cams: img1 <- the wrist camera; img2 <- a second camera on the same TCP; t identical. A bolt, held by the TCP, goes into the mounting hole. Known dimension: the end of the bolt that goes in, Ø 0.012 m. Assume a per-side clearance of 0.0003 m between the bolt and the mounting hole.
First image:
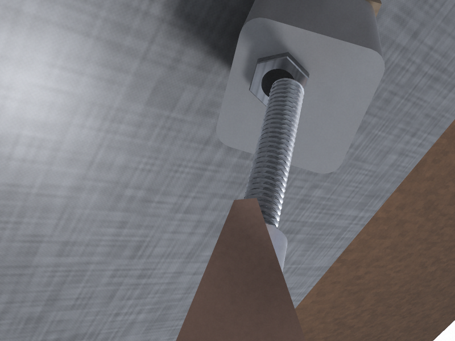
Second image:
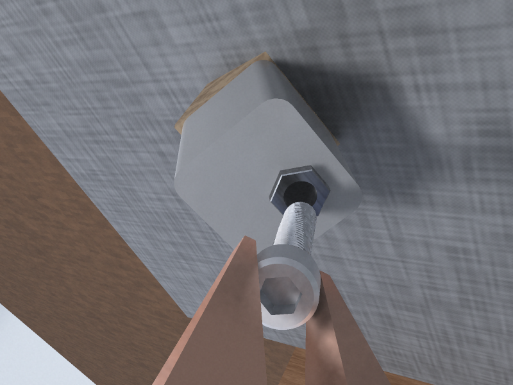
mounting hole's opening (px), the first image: [278, 84]
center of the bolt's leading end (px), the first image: [287, 89]
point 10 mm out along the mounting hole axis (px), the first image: [275, 96]
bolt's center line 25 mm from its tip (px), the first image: [275, 143]
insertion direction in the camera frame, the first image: [0.18, -0.58, 0.80]
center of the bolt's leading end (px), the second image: [300, 216]
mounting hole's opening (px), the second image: [300, 196]
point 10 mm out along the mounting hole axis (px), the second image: [304, 209]
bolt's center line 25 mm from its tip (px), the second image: [295, 237]
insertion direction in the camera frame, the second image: [-0.07, -0.44, 0.89]
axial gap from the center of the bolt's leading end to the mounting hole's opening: 8 mm
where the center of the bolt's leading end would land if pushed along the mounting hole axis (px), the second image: [297, 207]
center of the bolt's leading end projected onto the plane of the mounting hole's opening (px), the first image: [289, 80]

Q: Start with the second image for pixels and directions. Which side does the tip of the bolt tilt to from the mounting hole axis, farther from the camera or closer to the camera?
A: farther

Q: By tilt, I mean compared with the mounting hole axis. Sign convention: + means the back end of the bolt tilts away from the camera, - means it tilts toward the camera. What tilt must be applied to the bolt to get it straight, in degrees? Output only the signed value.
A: +17

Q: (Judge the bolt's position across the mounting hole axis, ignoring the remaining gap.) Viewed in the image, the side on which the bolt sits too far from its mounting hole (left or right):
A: Left

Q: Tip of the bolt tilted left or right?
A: Right

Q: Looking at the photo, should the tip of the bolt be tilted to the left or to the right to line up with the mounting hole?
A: To the left.

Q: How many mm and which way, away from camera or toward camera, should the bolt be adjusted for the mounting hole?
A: 4 mm toward the camera.

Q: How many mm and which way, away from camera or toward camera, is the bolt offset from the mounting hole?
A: 4 mm away from the camera.

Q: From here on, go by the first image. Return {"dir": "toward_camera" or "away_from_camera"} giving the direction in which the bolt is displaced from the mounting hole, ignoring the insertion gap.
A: {"dir": "toward_camera"}

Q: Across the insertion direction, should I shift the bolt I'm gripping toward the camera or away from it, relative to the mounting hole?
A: I should shift it away from the camera.
